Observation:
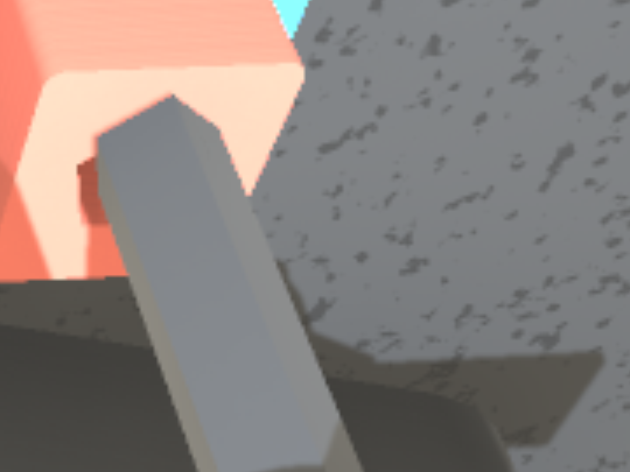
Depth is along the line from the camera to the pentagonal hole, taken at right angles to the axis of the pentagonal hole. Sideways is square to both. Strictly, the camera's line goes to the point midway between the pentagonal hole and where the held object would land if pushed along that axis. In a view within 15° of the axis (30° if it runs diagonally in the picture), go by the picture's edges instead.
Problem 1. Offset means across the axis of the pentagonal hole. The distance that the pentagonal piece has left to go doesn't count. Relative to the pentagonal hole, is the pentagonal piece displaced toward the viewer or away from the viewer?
Toward the viewer

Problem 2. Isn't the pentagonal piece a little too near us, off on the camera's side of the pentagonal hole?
Yes

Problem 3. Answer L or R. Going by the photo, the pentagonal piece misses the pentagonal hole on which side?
R

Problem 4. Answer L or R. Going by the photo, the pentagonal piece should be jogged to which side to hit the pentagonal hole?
L

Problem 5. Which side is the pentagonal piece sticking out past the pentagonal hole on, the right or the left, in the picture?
right

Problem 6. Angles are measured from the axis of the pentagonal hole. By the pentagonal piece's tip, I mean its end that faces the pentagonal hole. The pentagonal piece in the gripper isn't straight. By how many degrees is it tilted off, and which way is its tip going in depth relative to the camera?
3°, tip toward the camera
